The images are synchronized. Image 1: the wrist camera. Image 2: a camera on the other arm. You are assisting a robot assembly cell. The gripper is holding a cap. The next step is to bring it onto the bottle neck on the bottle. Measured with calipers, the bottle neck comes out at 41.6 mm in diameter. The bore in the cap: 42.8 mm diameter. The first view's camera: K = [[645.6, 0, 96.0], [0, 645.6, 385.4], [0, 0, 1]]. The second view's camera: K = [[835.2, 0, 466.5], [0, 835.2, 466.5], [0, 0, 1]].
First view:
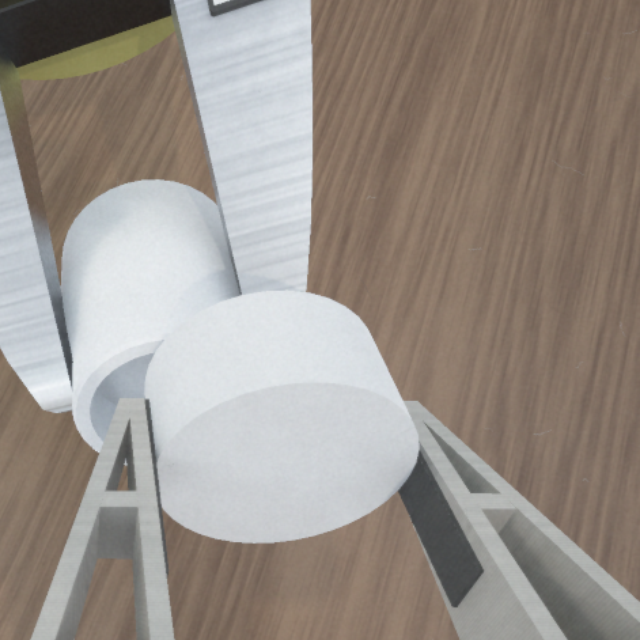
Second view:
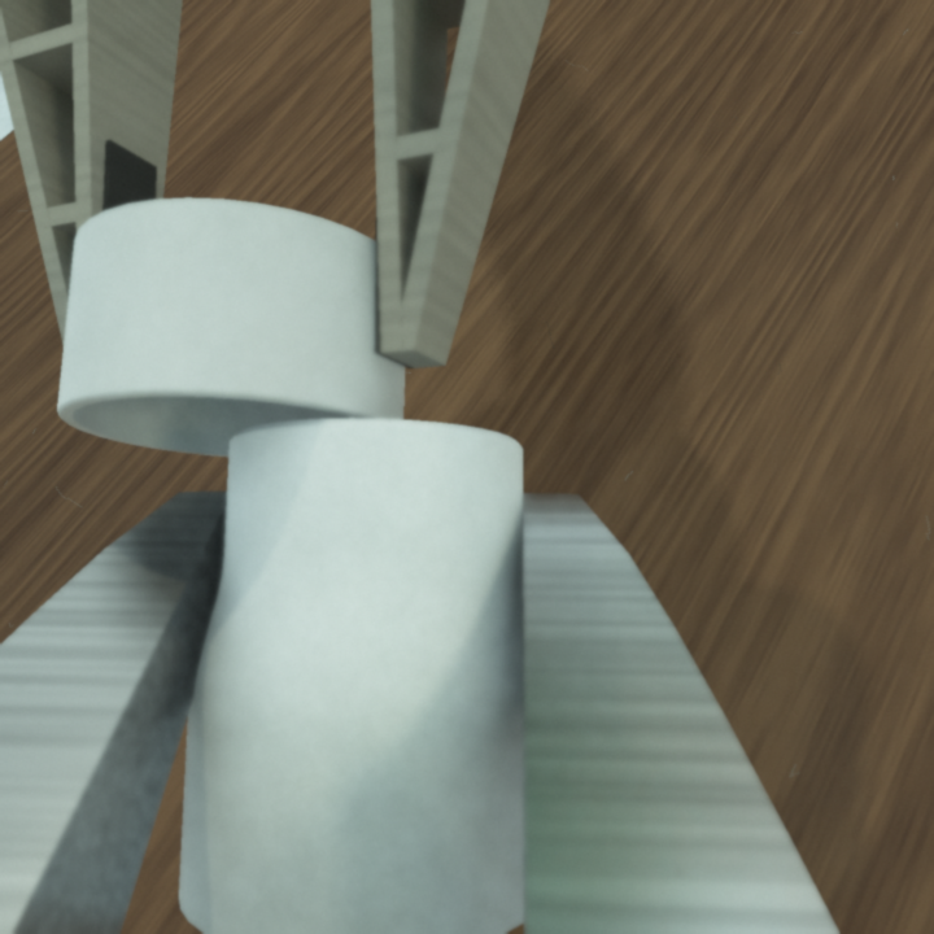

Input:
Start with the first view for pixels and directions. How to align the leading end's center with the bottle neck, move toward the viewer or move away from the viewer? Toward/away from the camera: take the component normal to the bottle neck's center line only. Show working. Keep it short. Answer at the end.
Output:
The first view: leading end at [257, 381], bottle neck at [168, 411]
The second view: leading end at [238, 432], bottle neck at [379, 443]
Let g be the gap along the axis, d the offset away from the first view's camera, and s the offset to the right in the first view
s ≈ 19.3 mm
In the first view it looks -3.8 mm out along the axis: 0.72 g + 0.69 d - 0.07 s = -3.8
In the second view it looks 1.0 mm out along the axis: 0.99 g - 0.15 d - 0.03 s = 1.0
Solving: g = 0.9 mm, d = -4.5 mm
So: away
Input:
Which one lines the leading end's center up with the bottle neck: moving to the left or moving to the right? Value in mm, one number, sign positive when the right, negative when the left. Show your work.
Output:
Leading end at [257, 381], bottle neck at [168, 411]
Gap along the axis ≈ 1.0 mm
Pushed straight on, it lands at [256, 378]
Its miss has a component of 92.8 px to the right
Scale that way ≈ 4.81 px/mm
Offset = 92.8 / 4.81 = 19.3 mm
So: -19.3
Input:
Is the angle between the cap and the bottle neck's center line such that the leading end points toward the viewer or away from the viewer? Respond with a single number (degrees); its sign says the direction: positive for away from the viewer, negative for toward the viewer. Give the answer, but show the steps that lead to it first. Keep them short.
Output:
If it were straight, the cap would be seen about 45° from end-on
It's seen about 47° from end-on
Its rear end leans 47 - 45 = 2° away from the viewer, so its leading end points toward the viewer
So: -2
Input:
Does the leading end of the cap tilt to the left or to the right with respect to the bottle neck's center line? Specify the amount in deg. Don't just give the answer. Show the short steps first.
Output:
Leading end at [257, 381]
20 mm back along its center line: [278, 457]
If it were straight, that would be at [279, 455]
The difference has a component of 1.0 px to the left
At about 5.63 px/mm, that's 1.0 / 5.63 = 0.2 mm
Its rear end leans asin(0.2 / 20) = 1° that way, so its leading end points to the right
So: right, 1°
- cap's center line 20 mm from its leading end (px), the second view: [247, 297]
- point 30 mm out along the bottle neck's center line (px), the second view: [383, 245]
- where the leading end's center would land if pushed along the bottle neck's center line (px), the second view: [238, 439]
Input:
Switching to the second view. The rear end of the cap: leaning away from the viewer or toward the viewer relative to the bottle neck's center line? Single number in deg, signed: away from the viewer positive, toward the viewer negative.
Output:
2
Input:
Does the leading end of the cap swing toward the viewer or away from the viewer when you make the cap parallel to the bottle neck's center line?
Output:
away
